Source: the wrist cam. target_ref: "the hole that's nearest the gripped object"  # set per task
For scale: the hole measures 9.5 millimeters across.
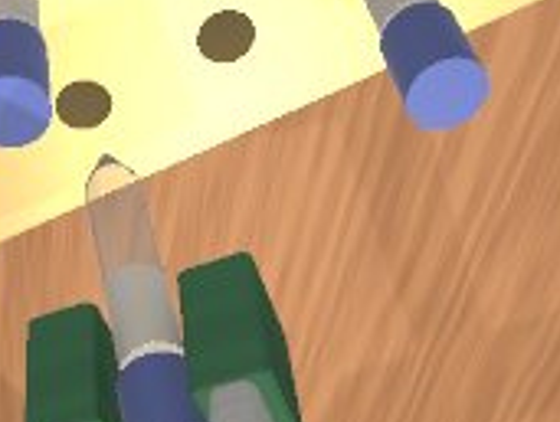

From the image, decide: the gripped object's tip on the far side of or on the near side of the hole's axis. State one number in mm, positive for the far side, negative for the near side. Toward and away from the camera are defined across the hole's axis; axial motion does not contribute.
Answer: +3.0
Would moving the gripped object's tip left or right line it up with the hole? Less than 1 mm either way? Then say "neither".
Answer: Left
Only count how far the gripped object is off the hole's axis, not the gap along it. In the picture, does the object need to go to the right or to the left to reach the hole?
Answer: It needs to go to the left.
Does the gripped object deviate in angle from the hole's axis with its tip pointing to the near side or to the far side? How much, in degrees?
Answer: 1 degree to the far side
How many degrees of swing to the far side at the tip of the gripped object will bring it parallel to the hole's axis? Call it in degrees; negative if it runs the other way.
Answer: -1
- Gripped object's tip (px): [106, 159]
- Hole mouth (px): [83, 105]
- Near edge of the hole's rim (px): [80, 80]
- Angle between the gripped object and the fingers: 6 degrees
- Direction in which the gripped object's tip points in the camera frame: [-0.11, -0.70, 0.70]
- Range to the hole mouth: 19.7 cm
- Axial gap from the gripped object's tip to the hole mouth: 11.7 mm
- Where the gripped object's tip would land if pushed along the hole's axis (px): [101, 118]
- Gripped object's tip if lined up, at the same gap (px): [88, 145]
